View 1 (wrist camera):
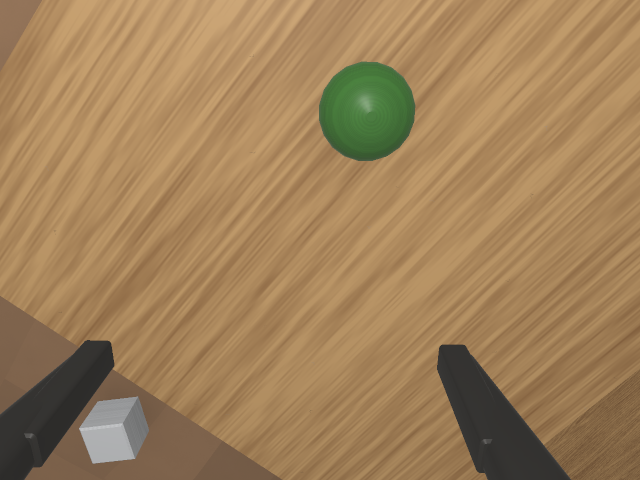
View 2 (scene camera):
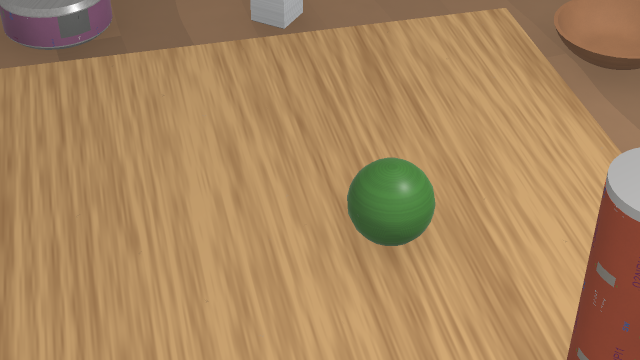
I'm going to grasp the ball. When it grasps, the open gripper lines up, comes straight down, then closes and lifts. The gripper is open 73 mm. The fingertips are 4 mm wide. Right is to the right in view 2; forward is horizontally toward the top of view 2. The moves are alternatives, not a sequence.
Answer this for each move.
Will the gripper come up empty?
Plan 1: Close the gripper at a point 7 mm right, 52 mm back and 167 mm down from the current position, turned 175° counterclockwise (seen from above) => No
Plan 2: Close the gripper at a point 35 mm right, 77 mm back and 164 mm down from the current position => Yes
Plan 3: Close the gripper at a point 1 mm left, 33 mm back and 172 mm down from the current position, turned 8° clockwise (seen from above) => Yes
